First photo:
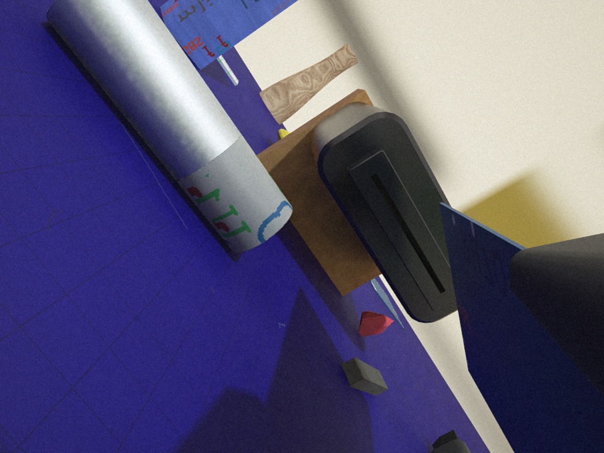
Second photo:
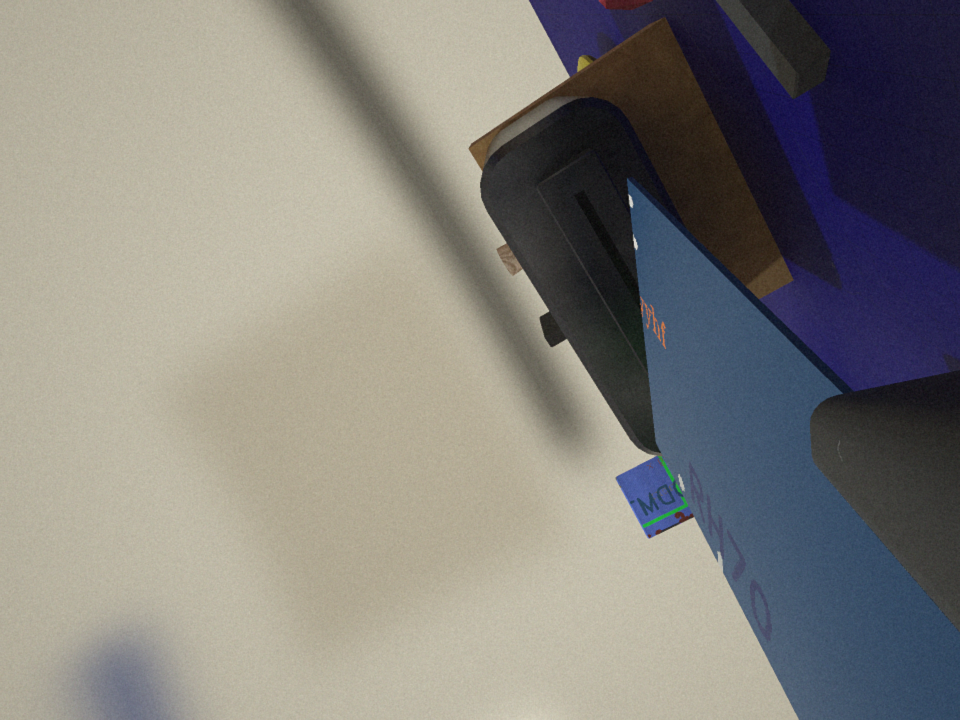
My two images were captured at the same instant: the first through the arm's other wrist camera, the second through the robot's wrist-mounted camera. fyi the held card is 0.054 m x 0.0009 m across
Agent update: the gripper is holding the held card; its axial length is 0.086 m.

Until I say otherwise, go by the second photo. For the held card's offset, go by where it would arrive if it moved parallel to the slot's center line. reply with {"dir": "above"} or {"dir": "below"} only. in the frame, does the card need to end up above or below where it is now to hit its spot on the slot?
{"dir": "below"}
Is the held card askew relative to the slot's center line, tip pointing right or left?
left
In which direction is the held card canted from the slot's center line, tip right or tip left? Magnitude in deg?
left, 7°
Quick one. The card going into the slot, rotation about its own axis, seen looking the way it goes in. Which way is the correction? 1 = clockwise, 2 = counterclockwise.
2
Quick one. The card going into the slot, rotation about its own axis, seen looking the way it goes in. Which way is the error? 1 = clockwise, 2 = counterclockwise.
1
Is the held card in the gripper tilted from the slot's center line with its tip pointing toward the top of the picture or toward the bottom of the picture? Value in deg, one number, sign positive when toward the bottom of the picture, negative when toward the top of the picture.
-9
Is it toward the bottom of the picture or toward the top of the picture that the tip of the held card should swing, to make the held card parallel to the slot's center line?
down
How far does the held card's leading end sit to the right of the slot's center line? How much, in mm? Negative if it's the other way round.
-6
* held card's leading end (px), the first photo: [455, 288]
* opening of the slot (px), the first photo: [410, 236]
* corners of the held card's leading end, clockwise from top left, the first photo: [439, 207], [442, 206], [470, 365], [467, 366]
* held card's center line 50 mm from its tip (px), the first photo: [523, 374]
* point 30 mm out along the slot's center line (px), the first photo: [436, 271]
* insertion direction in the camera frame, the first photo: [-0.03, -0.33, 0.94]
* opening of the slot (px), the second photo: [640, 299]
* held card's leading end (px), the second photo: [645, 324]
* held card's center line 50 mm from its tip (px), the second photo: [778, 528]
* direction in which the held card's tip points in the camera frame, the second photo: [-0.09, -0.51, 0.86]
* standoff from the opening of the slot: 32 mm
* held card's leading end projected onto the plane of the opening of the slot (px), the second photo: [616, 278]
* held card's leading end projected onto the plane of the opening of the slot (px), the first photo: [424, 248]
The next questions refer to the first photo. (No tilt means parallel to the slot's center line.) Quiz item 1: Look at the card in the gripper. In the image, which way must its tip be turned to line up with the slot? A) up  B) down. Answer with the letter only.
A
